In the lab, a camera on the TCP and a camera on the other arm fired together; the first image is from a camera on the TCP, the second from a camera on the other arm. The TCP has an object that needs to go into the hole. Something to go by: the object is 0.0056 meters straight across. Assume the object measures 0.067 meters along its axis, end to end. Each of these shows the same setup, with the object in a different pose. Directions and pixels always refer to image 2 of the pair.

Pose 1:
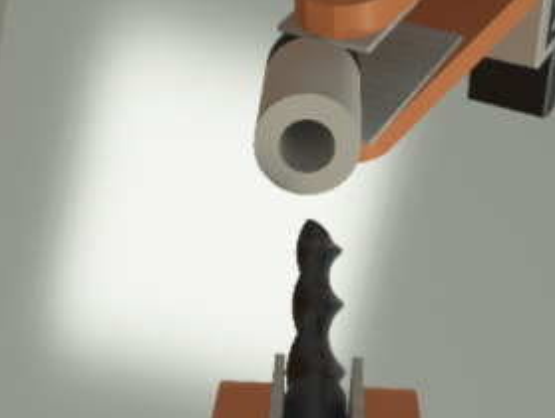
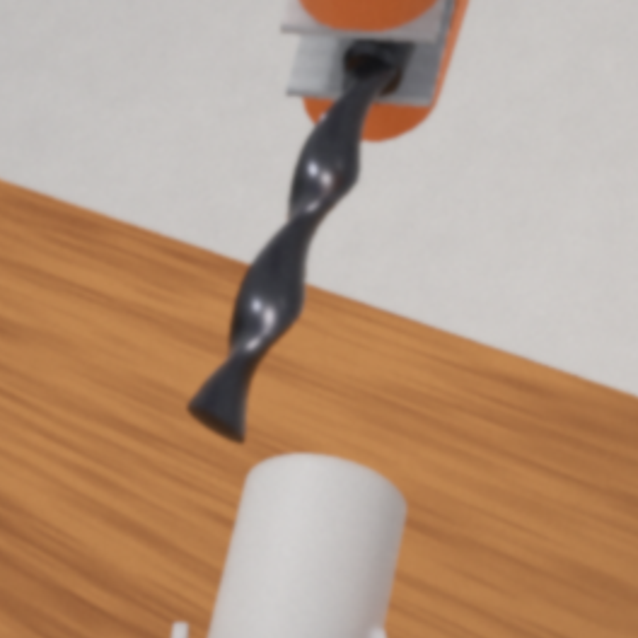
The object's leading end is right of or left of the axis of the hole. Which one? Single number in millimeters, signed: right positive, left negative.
-9.8
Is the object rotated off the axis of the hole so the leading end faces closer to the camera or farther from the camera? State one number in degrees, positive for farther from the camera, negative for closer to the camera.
2
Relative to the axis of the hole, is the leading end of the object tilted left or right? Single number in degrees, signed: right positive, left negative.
-9
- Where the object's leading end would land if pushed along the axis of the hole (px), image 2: (204, 470)

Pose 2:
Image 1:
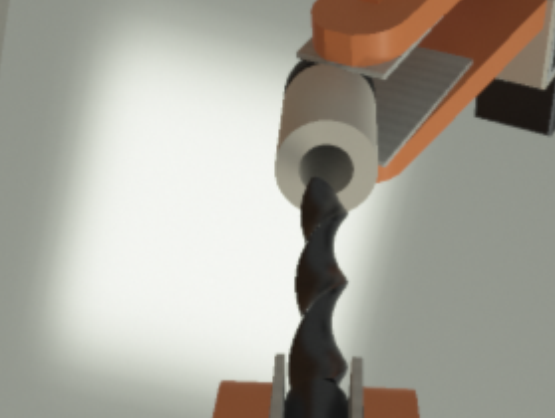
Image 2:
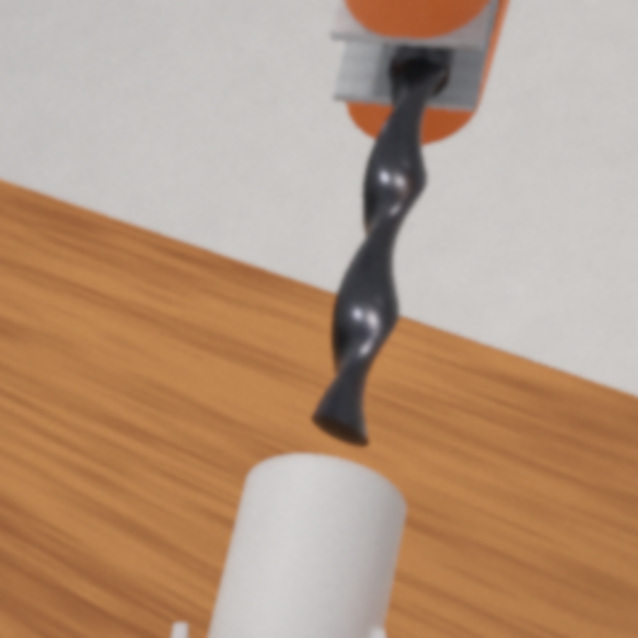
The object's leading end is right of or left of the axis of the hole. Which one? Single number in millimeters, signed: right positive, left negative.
0.0
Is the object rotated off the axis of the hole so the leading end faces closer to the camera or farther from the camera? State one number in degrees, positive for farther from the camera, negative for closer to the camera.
0
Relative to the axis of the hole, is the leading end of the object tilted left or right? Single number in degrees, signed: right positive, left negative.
0
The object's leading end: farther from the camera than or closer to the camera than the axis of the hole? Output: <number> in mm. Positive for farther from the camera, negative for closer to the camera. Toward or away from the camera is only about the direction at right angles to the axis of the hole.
0.0
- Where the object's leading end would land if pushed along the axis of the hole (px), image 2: (325, 499)

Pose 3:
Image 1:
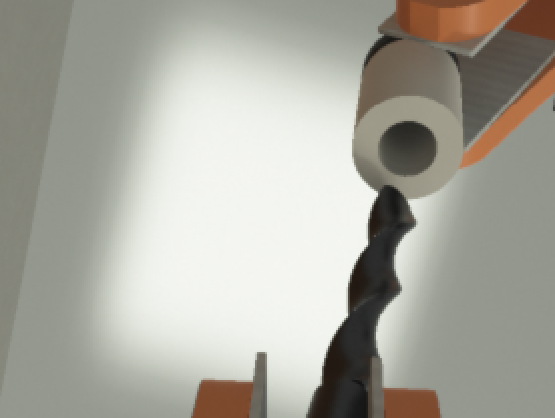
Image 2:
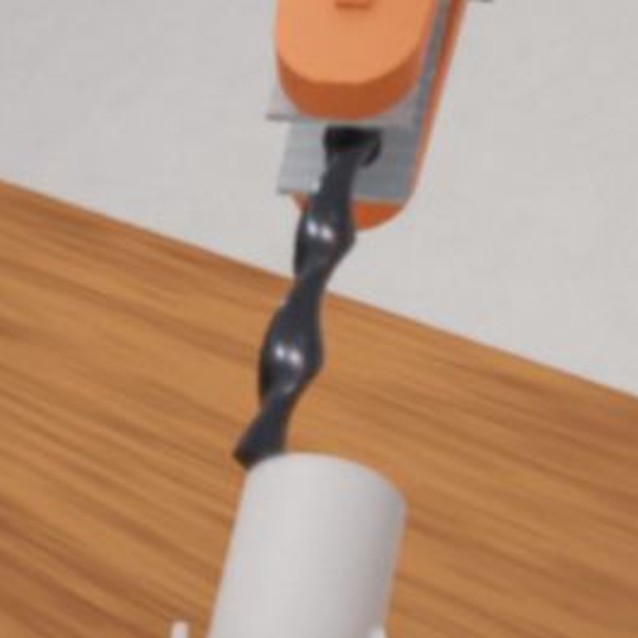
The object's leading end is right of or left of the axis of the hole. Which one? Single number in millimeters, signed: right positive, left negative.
-5.5
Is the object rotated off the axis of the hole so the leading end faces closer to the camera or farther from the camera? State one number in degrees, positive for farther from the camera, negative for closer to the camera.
-6
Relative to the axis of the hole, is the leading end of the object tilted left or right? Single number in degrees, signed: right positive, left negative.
-2
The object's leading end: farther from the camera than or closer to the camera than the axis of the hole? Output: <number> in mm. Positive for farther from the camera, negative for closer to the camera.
1.6
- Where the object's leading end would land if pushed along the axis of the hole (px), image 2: (255, 493)

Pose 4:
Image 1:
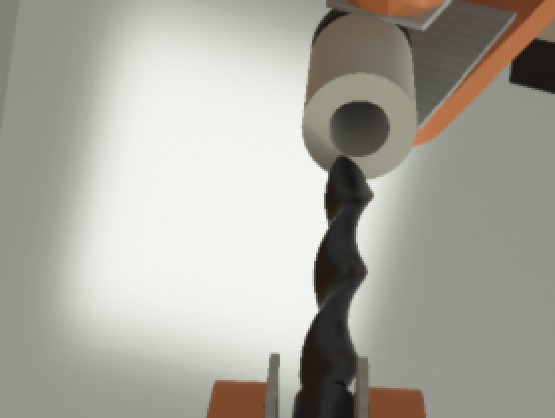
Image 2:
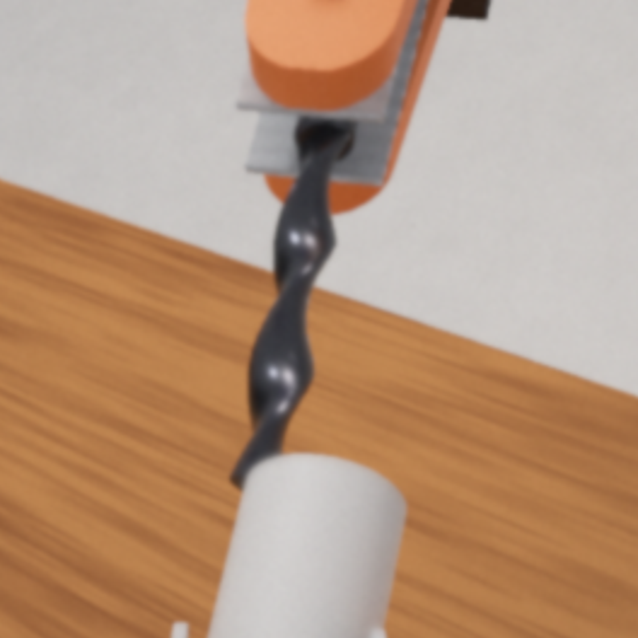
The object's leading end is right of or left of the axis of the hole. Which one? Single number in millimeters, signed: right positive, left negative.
-5.2
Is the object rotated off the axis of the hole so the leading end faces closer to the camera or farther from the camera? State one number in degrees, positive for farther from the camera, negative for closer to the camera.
-3
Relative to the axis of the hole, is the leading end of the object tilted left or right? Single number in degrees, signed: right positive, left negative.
3
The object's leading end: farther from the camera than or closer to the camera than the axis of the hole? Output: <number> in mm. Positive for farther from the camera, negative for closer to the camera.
1.4
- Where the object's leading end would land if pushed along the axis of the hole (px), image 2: (259, 493)

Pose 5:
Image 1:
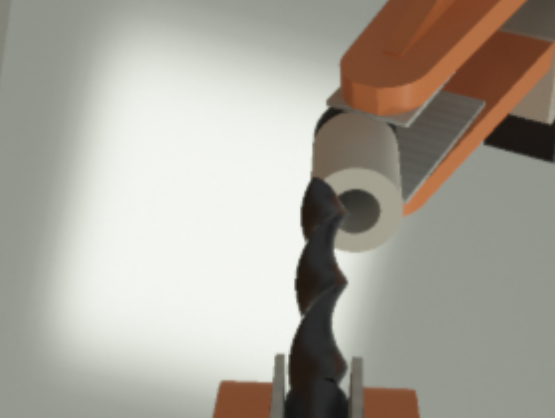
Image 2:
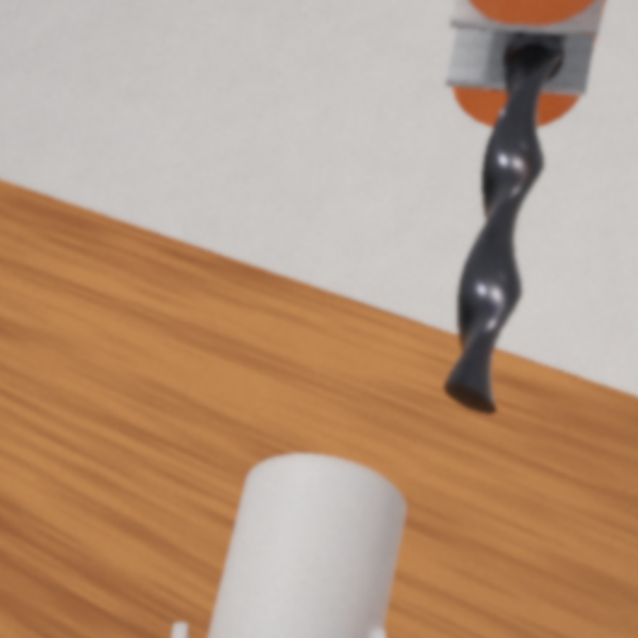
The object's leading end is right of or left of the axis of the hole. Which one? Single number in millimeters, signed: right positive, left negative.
9.9
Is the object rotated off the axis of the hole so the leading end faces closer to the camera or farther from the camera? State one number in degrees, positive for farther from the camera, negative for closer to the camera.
0
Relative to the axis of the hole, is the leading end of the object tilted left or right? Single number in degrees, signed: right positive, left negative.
0
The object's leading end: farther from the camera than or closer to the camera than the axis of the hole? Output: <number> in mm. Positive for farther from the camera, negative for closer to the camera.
3.4
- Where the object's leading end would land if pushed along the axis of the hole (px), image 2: (443, 541)
